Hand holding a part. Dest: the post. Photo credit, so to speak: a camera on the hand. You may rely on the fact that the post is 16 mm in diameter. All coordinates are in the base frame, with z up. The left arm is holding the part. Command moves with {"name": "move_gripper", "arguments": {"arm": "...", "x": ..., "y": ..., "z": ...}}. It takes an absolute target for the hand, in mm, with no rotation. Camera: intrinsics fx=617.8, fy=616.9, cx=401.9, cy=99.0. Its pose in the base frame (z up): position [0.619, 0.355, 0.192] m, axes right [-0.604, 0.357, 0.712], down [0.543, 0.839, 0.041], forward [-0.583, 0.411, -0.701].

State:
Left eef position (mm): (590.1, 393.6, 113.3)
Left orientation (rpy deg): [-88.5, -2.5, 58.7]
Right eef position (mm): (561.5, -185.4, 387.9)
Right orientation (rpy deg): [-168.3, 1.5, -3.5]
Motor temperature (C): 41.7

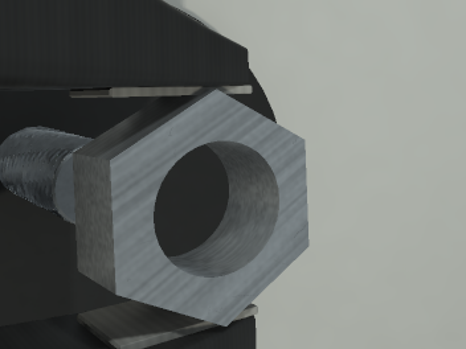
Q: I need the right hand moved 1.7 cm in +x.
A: {"name": "move_gripper", "arguments": {"arm": "right", "x": 578.5, "y": -185.4, "z": 387.9}}
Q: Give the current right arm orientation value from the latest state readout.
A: [-168.3, 1.5, -3.5]
